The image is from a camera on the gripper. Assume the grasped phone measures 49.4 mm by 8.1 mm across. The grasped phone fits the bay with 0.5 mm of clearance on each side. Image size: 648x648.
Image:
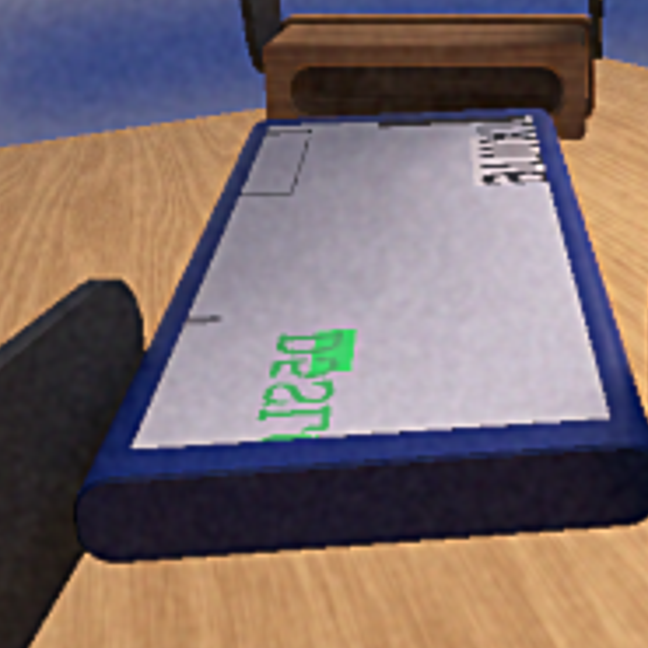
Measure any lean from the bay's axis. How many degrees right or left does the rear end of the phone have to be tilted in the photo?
7° left.
